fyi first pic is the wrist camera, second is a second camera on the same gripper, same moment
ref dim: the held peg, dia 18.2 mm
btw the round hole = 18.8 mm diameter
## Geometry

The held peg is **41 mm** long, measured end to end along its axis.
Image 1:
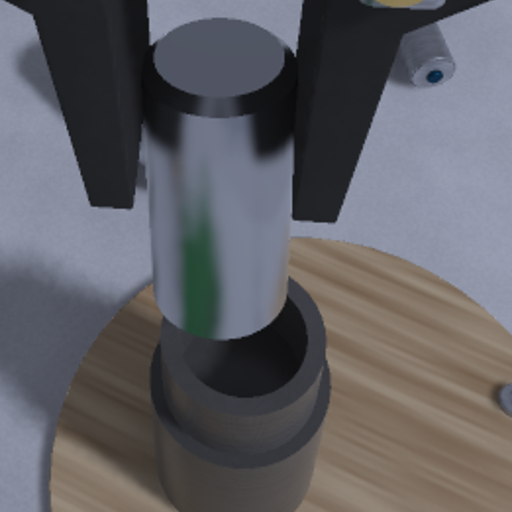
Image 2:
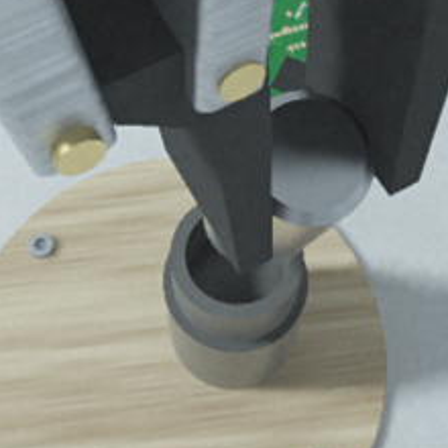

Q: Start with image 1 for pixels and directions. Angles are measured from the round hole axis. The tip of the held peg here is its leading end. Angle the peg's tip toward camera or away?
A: away
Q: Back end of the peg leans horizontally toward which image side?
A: Left
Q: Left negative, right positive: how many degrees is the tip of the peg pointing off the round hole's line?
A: 2°
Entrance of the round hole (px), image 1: (242, 335)
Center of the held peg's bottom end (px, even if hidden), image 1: (219, 293)
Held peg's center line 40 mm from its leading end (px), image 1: (218, 59)
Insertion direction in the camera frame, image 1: [0.04, 0.64, 0.77]
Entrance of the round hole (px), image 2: (236, 253)
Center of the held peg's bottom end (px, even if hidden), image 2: (255, 216)
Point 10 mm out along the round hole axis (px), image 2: (237, 233)
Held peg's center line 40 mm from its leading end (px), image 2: (308, 155)
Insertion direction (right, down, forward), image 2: [-0.01, 0.48, 0.88]
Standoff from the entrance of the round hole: 13.0 mm
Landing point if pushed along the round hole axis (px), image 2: (253, 243)
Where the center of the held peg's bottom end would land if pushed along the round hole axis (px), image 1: (218, 335)
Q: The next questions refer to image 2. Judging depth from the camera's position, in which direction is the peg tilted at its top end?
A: Toward the camera's position
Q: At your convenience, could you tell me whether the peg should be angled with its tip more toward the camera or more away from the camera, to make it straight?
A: Toward
